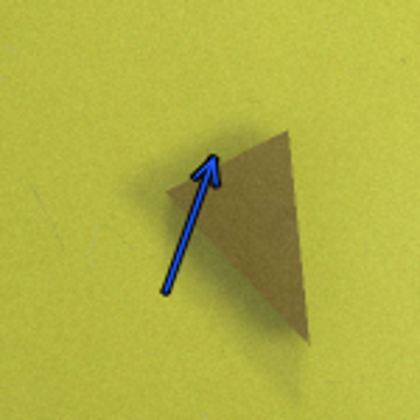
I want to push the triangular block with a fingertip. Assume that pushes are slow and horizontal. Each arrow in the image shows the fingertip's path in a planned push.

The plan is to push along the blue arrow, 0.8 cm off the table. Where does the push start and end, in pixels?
From [165, 291] to [213, 159]

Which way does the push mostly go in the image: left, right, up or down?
up

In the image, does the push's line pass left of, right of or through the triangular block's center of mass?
Left of it

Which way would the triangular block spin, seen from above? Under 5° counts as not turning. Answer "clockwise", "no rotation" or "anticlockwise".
clockwise
